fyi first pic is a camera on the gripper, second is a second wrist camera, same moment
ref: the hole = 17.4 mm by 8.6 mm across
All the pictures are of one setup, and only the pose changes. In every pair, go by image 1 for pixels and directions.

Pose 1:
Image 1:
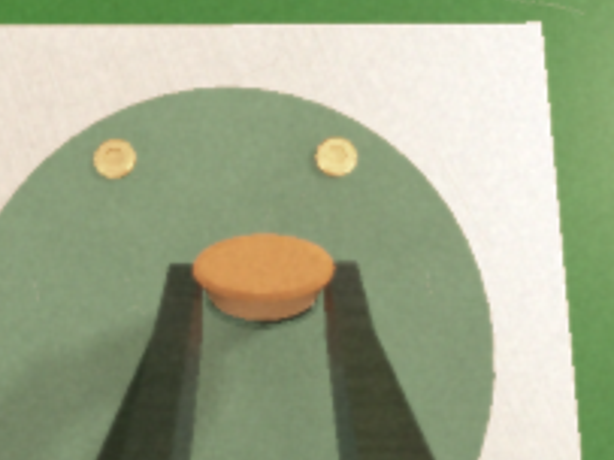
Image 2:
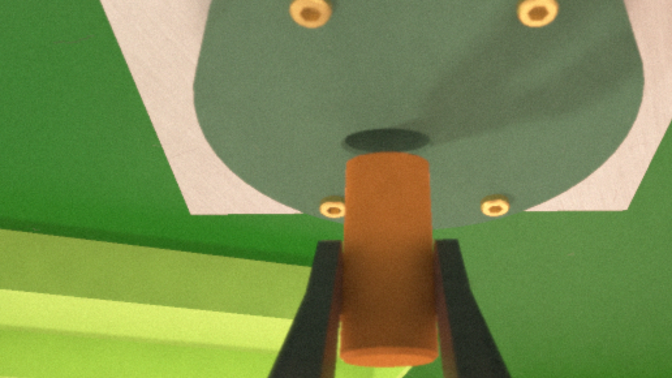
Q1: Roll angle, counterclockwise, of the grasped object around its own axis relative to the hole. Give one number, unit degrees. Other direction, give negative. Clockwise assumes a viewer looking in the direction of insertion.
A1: 0
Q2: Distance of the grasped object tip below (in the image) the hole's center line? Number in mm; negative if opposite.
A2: 0.0
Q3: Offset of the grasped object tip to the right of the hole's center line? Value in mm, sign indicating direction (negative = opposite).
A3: 0.0
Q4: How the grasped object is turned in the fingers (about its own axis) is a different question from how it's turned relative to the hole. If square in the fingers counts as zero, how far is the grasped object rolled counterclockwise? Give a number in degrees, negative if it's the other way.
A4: 0
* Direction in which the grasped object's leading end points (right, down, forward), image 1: [-0.02, 0.28, 0.96]

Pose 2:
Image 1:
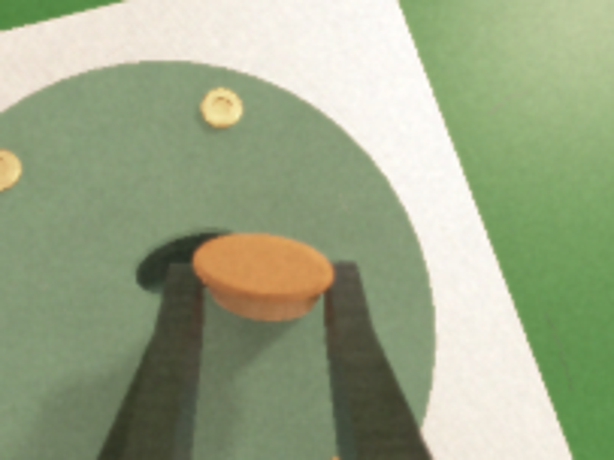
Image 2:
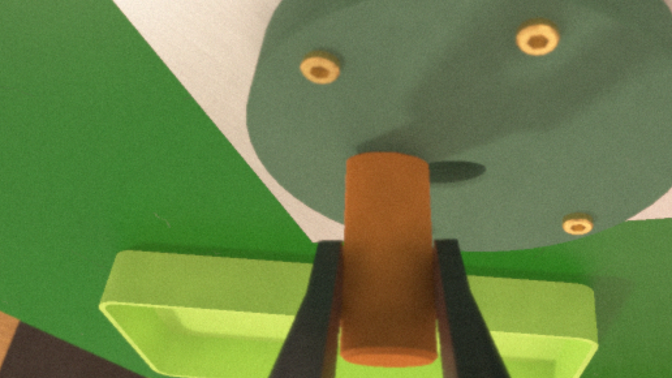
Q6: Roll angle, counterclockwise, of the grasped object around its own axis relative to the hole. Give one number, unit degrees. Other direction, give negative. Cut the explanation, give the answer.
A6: -25
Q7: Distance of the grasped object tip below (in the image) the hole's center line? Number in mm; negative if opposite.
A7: 4.9
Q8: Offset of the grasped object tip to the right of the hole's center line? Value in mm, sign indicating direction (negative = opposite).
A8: 11.7
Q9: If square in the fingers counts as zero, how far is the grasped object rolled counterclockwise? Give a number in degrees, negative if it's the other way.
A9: -7
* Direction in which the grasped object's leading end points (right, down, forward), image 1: [-0.02, 0.28, 0.96]

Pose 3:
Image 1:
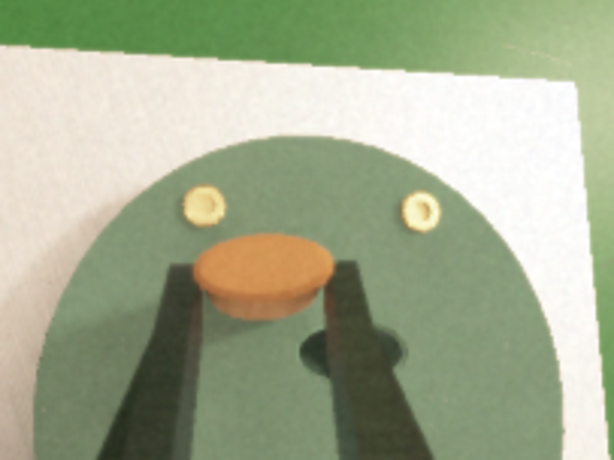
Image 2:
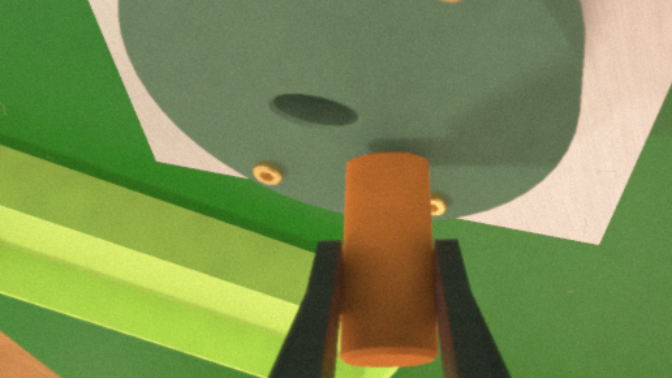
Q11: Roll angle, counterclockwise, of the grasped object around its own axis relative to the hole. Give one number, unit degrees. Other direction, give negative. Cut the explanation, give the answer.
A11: 2
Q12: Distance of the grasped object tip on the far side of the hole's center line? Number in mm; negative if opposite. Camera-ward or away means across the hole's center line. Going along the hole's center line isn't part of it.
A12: -14.0
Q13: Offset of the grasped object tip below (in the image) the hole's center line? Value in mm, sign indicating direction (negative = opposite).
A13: -10.5
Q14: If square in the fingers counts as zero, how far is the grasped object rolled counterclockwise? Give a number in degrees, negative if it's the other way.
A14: 2
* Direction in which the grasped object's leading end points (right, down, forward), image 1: [-0.02, 0.28, 0.96]

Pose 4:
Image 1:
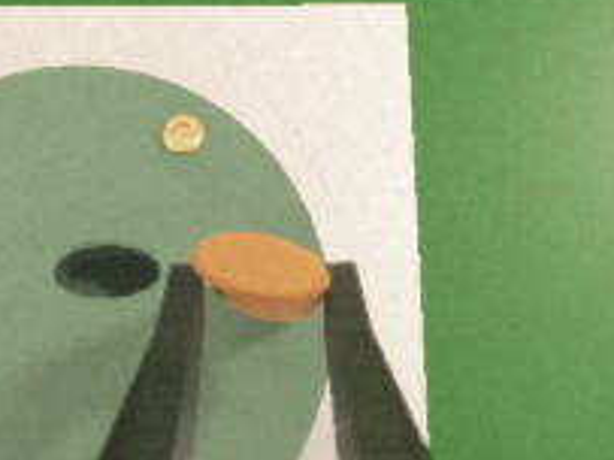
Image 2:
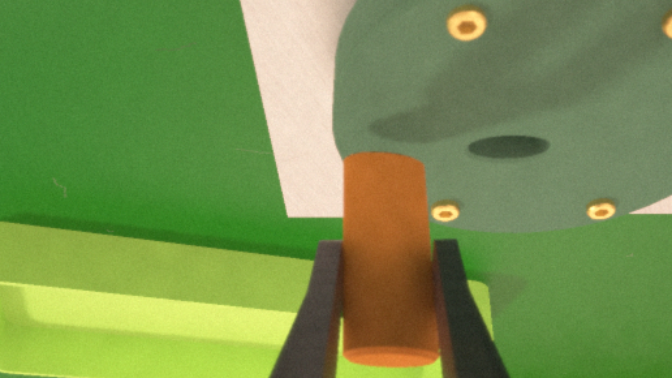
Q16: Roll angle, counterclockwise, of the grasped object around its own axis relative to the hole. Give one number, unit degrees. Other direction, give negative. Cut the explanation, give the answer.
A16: -13
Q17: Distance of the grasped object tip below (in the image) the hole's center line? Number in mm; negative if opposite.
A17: 4.2
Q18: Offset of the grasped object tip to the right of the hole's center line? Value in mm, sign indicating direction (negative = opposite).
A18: 26.5
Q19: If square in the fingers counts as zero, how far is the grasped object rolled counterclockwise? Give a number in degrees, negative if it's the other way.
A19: -13
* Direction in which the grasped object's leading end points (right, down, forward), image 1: [0.01, 0.27, 0.96]
